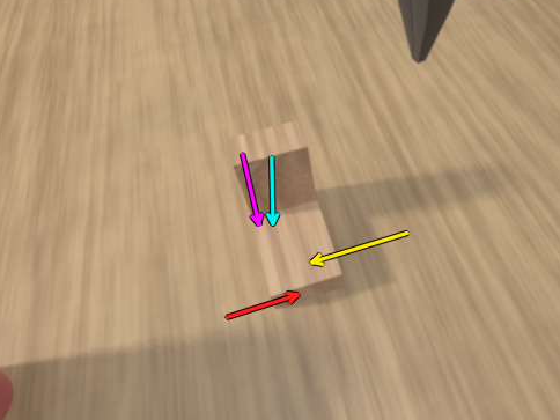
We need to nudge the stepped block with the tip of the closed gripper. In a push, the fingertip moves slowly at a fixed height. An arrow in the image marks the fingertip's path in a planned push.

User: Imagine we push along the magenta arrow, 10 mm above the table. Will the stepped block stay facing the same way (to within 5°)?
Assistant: No
